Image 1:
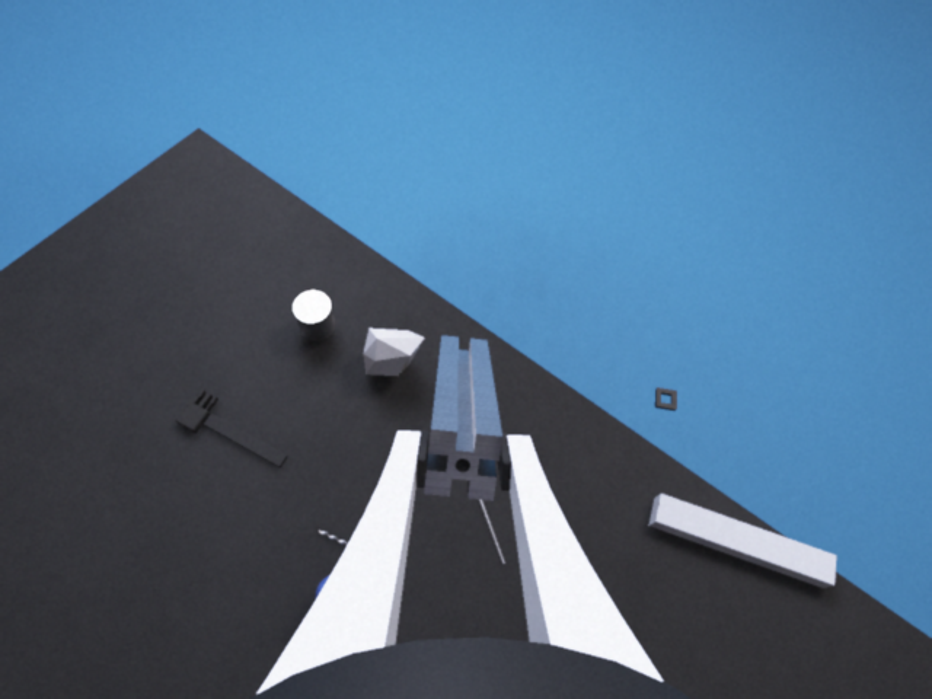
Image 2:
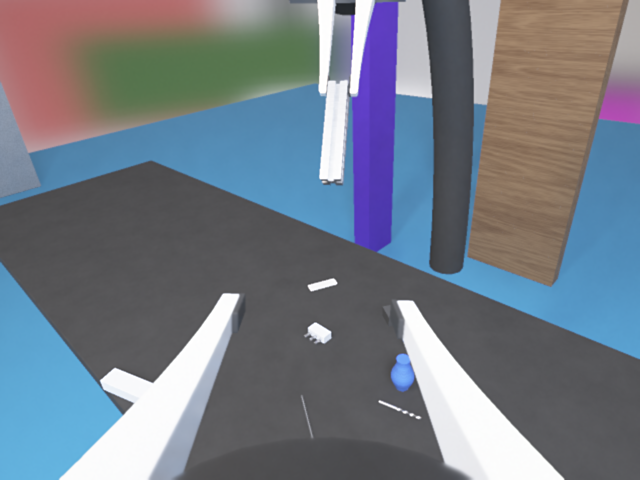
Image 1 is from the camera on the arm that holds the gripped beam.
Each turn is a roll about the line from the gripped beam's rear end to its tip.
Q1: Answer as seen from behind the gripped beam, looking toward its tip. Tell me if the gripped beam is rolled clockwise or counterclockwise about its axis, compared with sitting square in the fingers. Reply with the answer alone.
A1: clockwise
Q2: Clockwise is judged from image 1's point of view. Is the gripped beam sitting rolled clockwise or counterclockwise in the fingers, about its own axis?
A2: clockwise
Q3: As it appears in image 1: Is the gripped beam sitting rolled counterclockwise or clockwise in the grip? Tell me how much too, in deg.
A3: clockwise, 4°
